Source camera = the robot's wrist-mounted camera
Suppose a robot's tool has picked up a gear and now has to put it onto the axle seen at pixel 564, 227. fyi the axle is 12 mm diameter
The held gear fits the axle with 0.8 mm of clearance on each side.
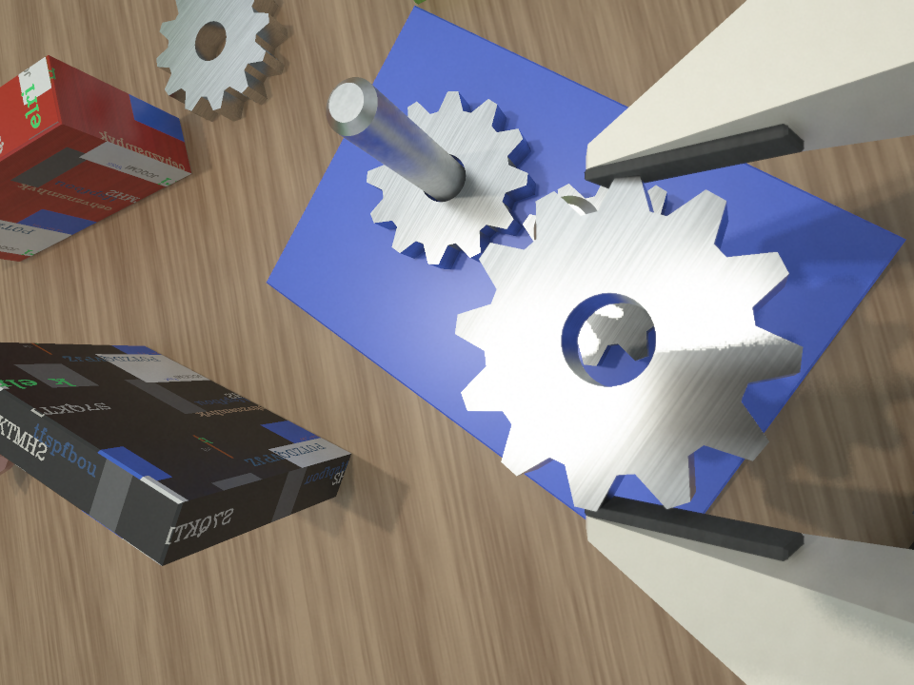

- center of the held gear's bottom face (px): (620,345)
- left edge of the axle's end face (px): (542,229)
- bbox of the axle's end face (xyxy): [542, 204, 588, 250]
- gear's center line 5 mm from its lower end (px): (613,342)
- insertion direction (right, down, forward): [0.35, 0.03, 0.94]
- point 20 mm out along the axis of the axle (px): (539,197)
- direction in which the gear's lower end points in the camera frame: [0.44, 0.09, 0.89]
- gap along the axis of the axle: 4.0 mm
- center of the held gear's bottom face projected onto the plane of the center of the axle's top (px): (622,346)

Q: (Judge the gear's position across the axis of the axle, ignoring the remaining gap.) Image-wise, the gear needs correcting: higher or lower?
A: Higher

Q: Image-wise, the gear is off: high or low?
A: Low

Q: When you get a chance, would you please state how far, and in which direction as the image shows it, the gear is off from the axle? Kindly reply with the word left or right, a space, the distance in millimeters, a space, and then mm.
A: right 9.4 mm

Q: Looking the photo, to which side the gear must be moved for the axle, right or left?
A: Left

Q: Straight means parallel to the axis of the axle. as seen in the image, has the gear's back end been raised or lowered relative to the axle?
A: it's been raised.

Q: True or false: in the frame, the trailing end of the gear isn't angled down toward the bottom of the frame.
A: True
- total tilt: 7 deg
